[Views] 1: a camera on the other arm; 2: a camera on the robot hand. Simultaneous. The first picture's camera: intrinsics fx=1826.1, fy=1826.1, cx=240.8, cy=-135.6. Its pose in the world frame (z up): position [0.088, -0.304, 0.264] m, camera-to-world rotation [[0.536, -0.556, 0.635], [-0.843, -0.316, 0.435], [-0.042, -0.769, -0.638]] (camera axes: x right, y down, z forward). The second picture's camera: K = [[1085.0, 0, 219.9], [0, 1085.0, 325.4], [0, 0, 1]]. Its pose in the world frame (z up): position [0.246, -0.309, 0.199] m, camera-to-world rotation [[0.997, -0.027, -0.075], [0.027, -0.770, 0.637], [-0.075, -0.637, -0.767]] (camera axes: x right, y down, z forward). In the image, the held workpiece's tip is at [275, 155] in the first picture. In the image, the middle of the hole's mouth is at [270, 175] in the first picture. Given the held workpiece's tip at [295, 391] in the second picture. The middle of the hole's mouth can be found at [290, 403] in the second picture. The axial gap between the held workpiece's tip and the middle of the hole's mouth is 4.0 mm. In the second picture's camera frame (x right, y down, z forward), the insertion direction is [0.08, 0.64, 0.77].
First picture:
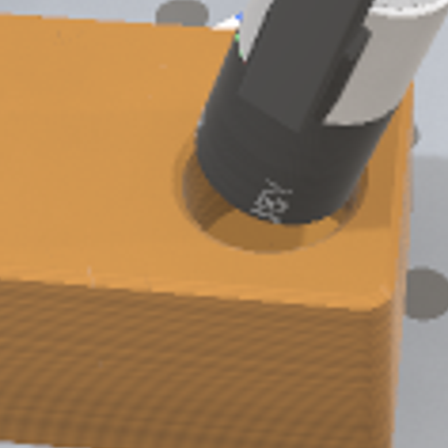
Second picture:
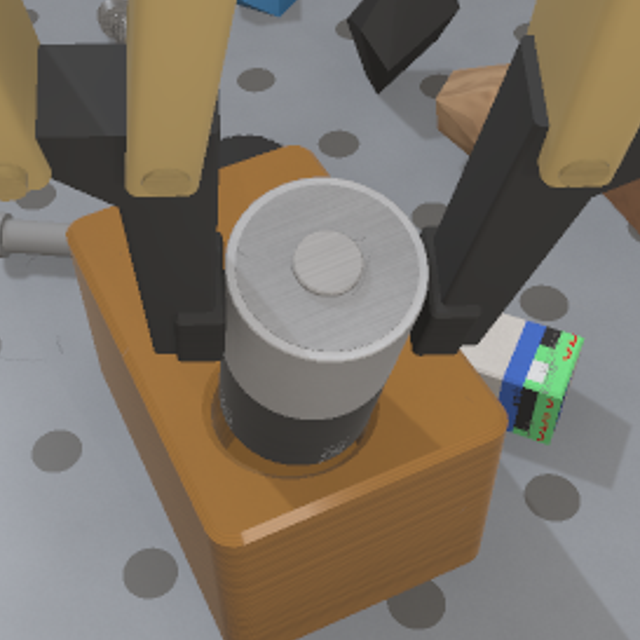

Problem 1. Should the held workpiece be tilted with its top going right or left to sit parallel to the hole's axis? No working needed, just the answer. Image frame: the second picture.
Left
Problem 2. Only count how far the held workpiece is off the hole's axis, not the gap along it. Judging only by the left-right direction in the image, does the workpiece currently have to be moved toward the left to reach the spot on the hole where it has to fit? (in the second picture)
Yes
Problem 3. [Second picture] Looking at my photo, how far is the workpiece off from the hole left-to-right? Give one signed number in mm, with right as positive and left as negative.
+1.0 mm
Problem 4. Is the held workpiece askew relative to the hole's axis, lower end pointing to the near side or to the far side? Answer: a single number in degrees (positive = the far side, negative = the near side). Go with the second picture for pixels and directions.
17.6
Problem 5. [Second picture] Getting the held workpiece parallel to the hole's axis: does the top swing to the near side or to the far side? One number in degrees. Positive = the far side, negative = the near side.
17.6
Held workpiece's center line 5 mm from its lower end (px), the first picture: [284, 135]
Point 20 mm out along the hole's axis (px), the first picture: [265, 86]
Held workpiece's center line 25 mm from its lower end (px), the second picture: [309, 337]
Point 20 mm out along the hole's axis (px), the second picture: [286, 329]
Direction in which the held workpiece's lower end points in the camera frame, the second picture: [-0.02, 0.38, 0.93]
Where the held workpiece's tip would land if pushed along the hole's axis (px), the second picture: [296, 405]
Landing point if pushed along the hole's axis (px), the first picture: [276, 172]
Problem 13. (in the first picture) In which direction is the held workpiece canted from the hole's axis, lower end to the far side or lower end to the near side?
Far side
